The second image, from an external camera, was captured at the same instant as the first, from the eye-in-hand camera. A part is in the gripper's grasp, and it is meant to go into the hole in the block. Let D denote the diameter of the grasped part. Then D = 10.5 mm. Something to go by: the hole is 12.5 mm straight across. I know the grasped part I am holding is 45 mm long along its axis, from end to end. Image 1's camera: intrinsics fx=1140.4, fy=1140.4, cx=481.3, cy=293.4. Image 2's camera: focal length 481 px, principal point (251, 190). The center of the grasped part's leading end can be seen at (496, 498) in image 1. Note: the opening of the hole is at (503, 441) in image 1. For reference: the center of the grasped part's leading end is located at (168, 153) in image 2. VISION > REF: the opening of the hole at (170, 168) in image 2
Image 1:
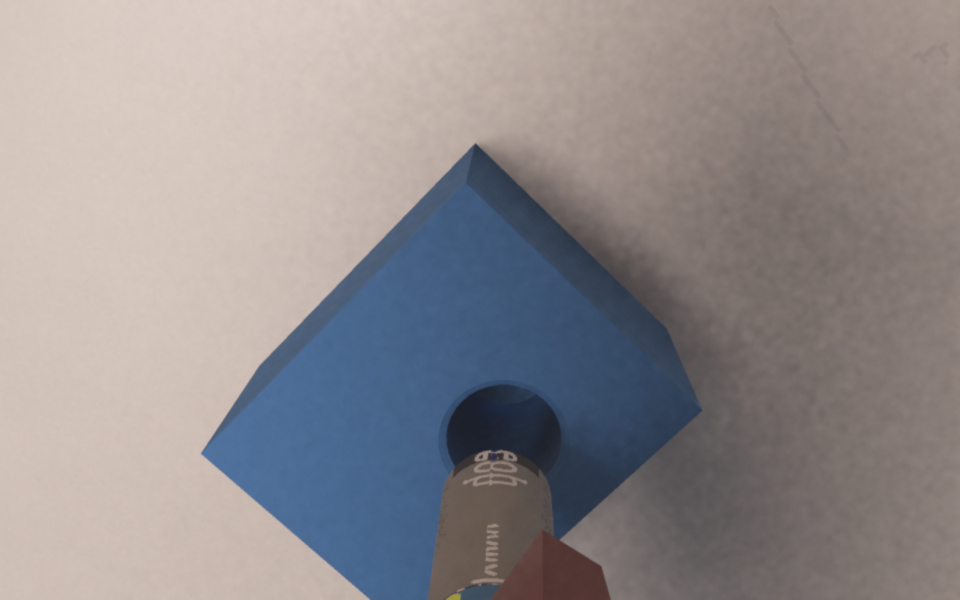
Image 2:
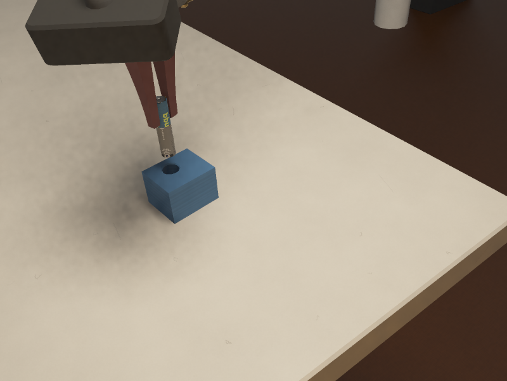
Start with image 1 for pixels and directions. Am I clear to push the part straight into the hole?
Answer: Yes. It's lined up and straight, so push it straight in.
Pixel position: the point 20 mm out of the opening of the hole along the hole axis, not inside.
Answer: (501, 528)
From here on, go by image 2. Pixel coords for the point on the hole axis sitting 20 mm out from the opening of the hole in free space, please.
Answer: (166, 145)
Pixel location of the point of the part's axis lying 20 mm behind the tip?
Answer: (164, 130)
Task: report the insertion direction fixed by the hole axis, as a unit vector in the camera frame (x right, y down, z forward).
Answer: [0.04, 0.77, 0.64]
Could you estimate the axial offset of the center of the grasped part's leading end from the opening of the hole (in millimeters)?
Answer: 12.7
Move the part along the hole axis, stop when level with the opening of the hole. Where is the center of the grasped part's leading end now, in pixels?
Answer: (171, 168)
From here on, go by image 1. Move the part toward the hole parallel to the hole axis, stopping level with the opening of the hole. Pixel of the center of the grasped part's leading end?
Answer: (498, 446)
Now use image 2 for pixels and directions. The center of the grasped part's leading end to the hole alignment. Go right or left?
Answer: Left
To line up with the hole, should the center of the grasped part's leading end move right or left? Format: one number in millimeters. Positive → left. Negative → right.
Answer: 0.7
